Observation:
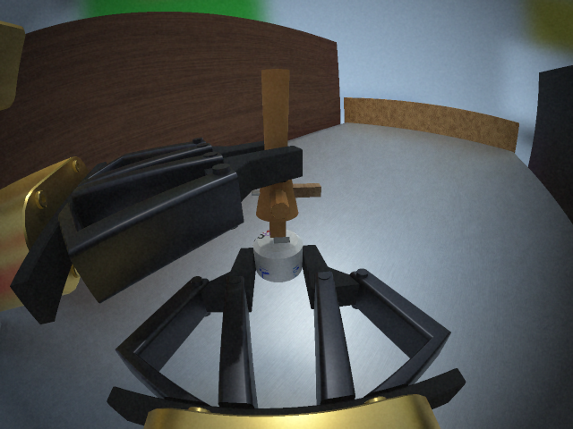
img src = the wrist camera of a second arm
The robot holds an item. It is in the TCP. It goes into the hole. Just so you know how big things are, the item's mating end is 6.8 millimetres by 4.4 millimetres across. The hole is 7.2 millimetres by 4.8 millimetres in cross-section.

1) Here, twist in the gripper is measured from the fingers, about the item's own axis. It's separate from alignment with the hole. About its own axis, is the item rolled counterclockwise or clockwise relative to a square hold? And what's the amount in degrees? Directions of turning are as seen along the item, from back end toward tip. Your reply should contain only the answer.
clockwise, 22°

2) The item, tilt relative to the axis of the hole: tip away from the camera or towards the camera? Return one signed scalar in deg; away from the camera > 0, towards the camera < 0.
-1

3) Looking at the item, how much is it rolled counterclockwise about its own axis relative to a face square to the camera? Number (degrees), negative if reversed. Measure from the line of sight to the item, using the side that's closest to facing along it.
3

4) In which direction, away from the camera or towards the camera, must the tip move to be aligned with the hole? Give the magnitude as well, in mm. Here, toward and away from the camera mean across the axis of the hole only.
0.0 mm

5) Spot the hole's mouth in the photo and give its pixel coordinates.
(281,240)

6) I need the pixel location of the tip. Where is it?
(277,234)

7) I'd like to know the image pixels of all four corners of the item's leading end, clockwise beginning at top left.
(269,232), (284,231), (285,237), (270,237)

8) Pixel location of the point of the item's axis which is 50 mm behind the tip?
(275,117)

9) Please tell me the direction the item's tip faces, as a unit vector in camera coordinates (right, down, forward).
[0.00, 0.89, 0.46]

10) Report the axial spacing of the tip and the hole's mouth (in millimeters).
2.9 mm

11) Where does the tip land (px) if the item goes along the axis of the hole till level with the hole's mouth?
(277,240)

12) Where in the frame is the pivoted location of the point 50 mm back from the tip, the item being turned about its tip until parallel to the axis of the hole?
(273,117)

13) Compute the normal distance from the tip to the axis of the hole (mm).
1.7 mm
